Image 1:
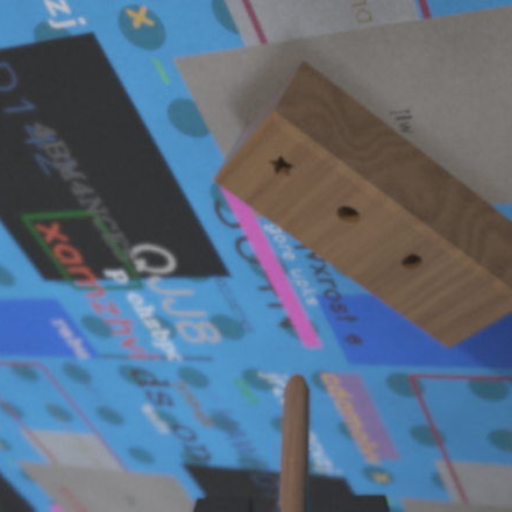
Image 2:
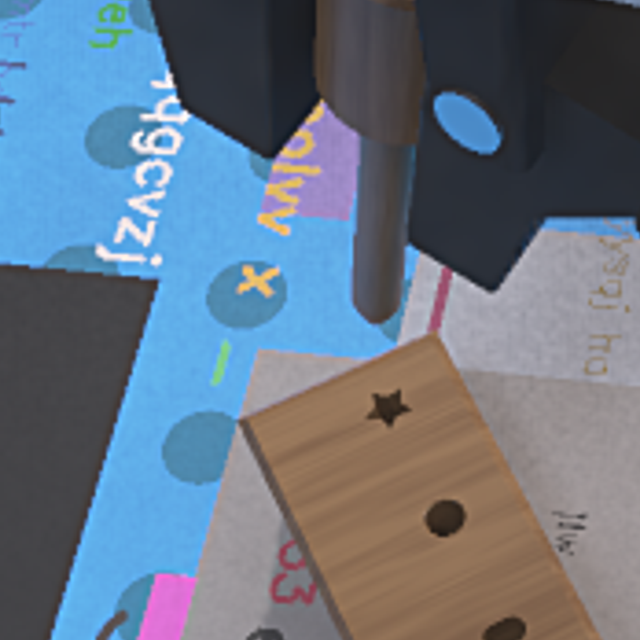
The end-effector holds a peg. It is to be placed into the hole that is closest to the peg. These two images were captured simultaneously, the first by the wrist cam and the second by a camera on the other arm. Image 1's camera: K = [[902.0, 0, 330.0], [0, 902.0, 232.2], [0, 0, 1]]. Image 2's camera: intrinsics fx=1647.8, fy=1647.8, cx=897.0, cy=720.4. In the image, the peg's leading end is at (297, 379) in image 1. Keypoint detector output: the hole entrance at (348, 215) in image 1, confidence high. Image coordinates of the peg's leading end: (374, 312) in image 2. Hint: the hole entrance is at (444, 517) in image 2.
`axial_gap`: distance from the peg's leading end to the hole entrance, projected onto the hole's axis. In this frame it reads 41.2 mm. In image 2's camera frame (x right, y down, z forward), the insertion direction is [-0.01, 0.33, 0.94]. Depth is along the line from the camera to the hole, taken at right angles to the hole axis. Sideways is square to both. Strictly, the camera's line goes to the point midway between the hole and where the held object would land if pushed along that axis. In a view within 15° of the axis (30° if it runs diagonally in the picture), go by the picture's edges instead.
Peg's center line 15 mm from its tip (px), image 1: (295, 454)
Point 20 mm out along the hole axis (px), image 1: (316, 288)
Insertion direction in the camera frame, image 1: [0.30, -0.68, 0.67]
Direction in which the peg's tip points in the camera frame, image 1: [-0.01, -0.63, 0.77]
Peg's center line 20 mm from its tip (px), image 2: (385, 187)
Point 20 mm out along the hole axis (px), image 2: (395, 431)
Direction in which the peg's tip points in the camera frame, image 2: [-0.33, 0.28, 0.90]
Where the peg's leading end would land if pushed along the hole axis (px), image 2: (480, 516)
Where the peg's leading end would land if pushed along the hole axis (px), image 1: (365, 211)

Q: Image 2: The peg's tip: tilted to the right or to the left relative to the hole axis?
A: Left

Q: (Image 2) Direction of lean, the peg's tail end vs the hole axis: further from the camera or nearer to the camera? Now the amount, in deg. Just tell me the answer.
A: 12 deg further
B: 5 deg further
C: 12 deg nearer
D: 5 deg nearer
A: C

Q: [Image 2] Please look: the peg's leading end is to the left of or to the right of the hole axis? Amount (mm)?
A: Right, 3.6 mm

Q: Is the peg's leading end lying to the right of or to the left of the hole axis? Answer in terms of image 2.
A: Right

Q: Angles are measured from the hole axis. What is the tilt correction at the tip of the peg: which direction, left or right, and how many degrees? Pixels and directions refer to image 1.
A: Right, 15°

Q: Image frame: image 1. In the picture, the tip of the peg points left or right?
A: left
